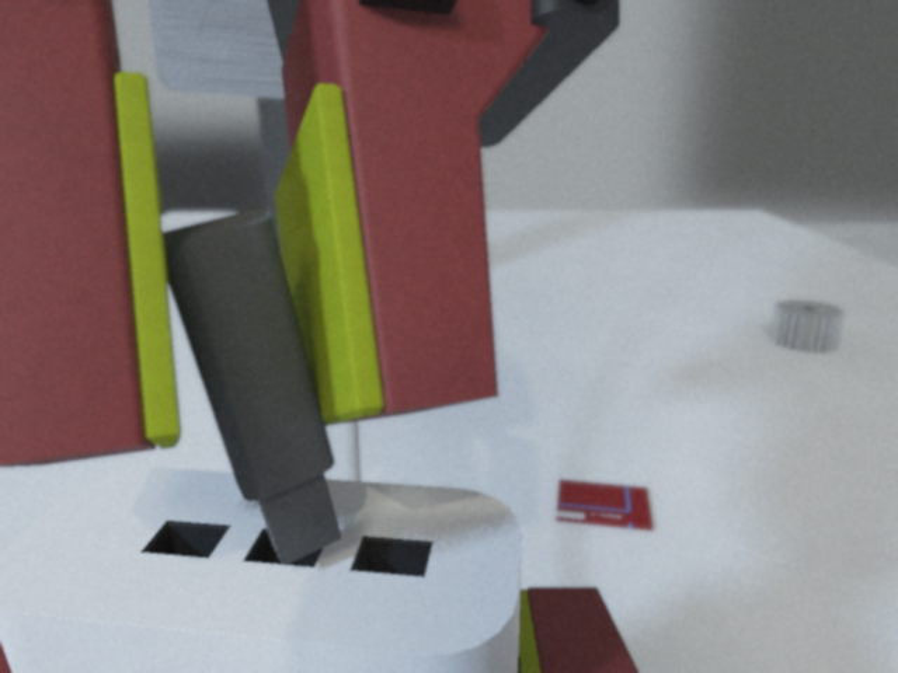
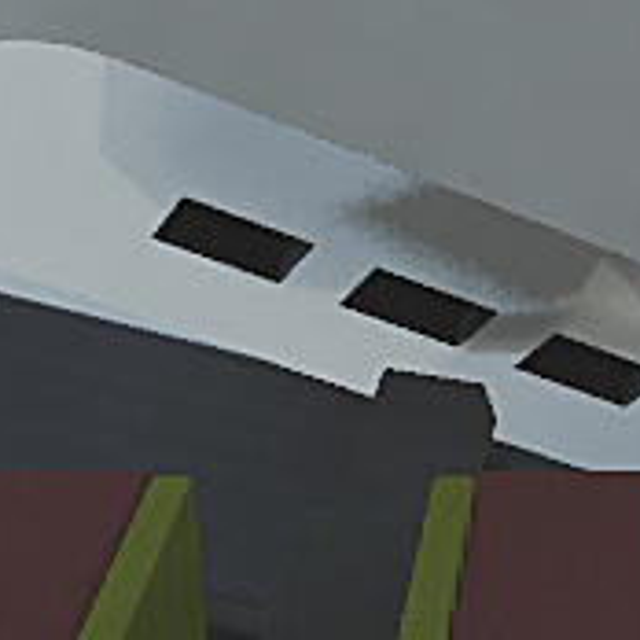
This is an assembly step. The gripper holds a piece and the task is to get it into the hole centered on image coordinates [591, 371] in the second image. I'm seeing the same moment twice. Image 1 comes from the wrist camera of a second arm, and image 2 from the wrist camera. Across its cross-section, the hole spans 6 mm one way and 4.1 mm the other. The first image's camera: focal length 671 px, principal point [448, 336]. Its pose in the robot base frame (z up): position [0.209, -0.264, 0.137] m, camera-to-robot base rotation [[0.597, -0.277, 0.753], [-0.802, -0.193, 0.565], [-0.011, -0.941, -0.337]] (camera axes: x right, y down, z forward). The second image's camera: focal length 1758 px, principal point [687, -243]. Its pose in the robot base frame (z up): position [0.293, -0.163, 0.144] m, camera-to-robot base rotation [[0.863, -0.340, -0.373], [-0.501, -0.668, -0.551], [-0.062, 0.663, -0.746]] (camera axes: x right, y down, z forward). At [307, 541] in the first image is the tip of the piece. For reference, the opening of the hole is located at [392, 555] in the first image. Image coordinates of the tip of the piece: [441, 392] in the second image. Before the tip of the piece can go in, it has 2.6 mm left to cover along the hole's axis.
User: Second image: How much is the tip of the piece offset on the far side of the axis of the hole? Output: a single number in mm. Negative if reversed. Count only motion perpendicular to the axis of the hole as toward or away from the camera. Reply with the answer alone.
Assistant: -0.7
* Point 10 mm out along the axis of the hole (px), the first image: [386, 459]
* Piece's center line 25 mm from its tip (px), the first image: [224, 268]
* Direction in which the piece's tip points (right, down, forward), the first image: [0.14, 0.90, 0.42]

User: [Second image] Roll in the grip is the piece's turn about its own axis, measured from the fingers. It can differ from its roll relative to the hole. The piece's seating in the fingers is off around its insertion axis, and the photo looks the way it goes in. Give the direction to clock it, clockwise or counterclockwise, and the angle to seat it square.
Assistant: clockwise, 6°
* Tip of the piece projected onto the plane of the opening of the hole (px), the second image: [451, 343]
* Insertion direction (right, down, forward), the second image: [0.09, -0.69, 0.72]

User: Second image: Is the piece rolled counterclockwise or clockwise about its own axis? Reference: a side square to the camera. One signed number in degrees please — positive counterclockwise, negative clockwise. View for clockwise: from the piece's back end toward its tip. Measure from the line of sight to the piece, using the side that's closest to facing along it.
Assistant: 20

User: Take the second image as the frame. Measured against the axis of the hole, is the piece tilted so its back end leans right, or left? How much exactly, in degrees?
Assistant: Left, 8°

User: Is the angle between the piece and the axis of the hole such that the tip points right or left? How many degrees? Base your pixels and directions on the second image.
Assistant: Right, 8°
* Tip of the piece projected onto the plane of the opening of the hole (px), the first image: [310, 565]
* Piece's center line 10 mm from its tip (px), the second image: [371, 597]

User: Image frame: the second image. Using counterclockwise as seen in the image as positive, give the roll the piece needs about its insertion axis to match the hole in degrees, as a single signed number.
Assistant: -37

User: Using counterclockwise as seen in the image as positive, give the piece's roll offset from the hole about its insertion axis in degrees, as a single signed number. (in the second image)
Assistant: 37
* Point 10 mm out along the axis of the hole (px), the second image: [564, 573]
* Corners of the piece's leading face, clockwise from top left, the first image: [272, 544], [329, 518], [342, 539], [283, 567]

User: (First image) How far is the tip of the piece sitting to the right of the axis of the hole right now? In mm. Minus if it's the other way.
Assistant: -7.2

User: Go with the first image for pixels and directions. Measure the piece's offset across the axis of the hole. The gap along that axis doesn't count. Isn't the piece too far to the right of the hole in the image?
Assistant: No
